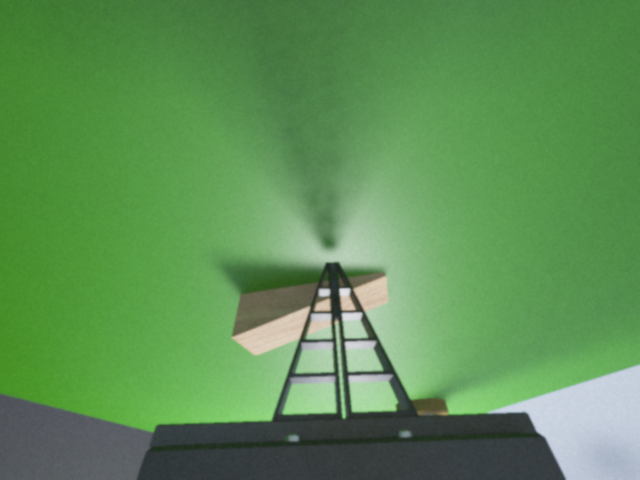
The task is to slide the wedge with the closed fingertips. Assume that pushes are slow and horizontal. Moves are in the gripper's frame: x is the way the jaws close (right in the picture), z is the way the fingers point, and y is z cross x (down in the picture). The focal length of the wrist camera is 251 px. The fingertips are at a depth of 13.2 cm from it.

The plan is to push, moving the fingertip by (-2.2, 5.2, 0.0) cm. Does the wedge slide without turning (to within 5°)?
No

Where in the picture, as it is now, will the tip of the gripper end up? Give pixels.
(295, 311)
